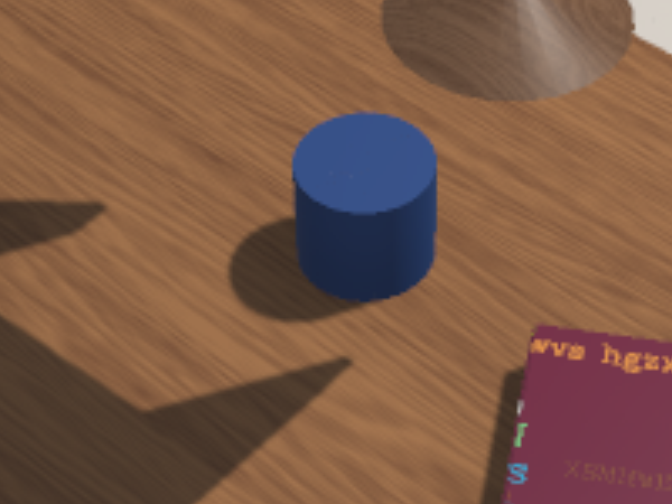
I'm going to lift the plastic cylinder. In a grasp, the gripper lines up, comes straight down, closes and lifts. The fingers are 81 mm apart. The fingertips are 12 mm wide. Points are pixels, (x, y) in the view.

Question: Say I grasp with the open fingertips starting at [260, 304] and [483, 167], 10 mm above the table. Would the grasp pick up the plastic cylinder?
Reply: Yes
